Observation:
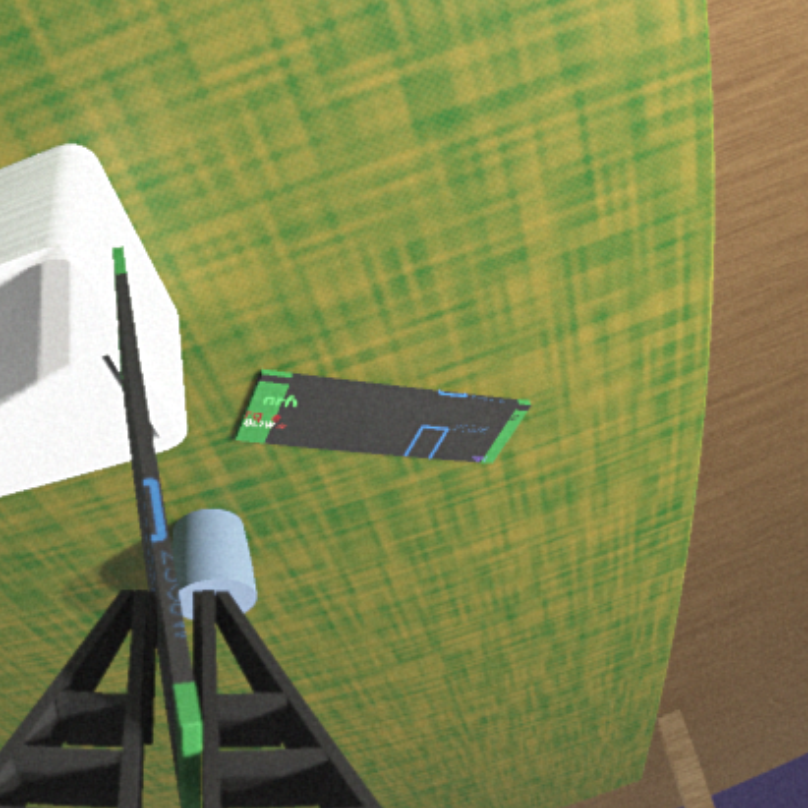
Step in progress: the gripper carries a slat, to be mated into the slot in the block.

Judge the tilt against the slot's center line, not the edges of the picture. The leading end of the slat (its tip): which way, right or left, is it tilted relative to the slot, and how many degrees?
Left, 4°

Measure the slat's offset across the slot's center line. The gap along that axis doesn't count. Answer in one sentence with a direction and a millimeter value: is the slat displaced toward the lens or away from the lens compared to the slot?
It is displaced 34.8 mm toward the lens.

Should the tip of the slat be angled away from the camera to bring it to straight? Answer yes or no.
no

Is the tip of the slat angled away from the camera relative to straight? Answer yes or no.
yes

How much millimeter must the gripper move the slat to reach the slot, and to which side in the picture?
1.6 mm to the right

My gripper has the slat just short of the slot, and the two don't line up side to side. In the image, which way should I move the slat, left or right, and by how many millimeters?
Right, 1.6 mm

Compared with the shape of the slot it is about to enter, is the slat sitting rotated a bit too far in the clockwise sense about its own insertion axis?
Yes
